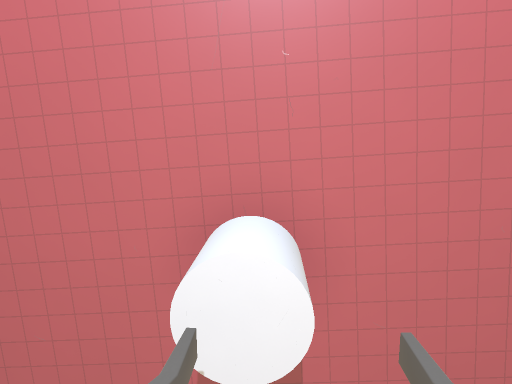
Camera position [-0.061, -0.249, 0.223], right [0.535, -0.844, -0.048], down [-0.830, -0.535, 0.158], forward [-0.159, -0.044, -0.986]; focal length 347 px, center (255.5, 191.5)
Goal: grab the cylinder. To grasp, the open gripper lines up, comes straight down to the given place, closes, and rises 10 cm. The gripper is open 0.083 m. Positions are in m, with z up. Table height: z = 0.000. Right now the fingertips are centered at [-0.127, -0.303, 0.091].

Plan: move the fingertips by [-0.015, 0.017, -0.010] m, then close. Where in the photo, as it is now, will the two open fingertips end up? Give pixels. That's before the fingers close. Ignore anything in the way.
[153, 334] and [339, 338]

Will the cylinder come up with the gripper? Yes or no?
No

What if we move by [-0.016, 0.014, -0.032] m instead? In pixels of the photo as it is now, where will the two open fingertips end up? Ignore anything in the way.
[171, 315] and [334, 319]

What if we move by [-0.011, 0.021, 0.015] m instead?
[125, 359] and [347, 365]

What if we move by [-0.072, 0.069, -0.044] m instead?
[45, 332] and [191, 335]

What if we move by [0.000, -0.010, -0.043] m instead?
[230, 305] and [385, 308]

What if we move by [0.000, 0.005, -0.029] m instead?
[201, 303] and [369, 306]

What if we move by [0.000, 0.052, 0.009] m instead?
[75, 287] and [292, 290]
